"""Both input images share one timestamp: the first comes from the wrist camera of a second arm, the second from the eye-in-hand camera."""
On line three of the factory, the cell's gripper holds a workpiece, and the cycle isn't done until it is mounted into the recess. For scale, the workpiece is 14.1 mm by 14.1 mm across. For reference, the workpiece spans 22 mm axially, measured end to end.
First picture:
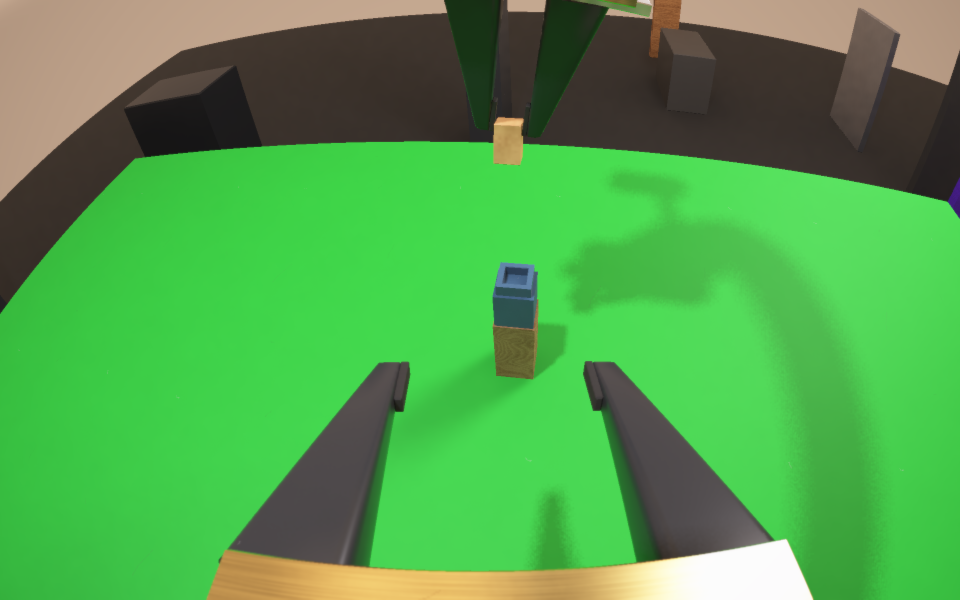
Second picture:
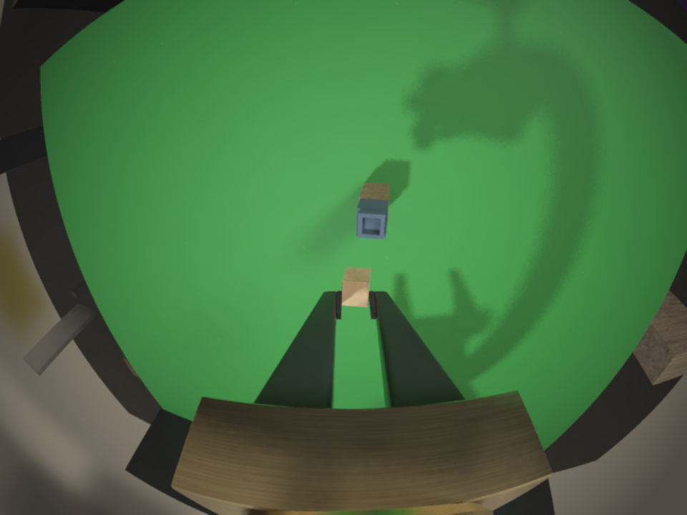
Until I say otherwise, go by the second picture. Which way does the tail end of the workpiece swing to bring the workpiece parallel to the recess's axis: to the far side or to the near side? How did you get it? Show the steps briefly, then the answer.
Leading end at [358, 278]
20 mm back along its center line: [355, 292]
If it were straight, that would be at [354, 299]
The difference has a component of 5.8 px to the near side
At about 1.5 px/mm, that's 5.8 / 1.5 = 3.9 mm
Its tail end leans asin(3.9 / 20) = 11° that way, so its leading end points to the far side
Final answer: far side

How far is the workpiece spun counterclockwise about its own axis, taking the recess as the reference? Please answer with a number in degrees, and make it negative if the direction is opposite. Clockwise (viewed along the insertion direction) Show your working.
Across its leading end, its midline runs from [346, 277] to [370, 279]
Matched to the recess, that would run from [346, 277] to [370, 279]
So it's rolled about 0°
Final answer: 0

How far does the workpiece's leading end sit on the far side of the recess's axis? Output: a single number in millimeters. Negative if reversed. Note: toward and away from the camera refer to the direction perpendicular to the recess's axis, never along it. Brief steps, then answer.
The second picture: leading end at [358, 278], recess at [371, 226]
The first picture: leading end at [508, 160], recess at [515, 275]
Let g be the gap along the axis, d the offset away from the second picture's camera, and s the offset to the right in the second picture
s ≈ -2.5 mm
In the second picture it looks 31.5 mm out along the axis: 0.39 g + 0.92 d + 0.01 s = 31.5
In the first picture it looks 62.8 mm out along the axis: 0.71 g - 0.68 d - 0.18 s = 62.8
Solving: g = 85.8 mm, d = -2.1 mm
Final answer: -2.1

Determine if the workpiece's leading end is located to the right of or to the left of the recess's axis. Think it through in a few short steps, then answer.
Leading end at [358, 278], recess at [371, 226]
Gap along the axis ≈ 85.6 mm
Pushed straight in, it lands at [368, 224]
Its miss has a component of 3.0 px left
Scale that way ≈ 1.16 px/mm
Offset = 3.0 / 1.16 = 2.6 mm
Final answer: left
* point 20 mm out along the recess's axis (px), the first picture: [514, 252]
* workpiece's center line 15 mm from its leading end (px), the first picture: [508, 134]
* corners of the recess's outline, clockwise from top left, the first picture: [505, 266], [528, 268], [525, 284], [502, 282]
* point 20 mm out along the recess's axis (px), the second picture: [369, 236]
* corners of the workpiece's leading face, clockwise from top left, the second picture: [346, 266], [370, 268], [369, 290], [346, 288]
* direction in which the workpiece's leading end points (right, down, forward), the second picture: [0.12, -0.30, 0.95]
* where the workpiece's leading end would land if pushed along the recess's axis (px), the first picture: [512, 272]

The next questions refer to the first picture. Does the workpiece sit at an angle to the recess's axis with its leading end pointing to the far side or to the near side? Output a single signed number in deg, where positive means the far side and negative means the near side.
-11

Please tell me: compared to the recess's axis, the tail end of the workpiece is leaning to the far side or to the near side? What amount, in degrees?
11° to the far side
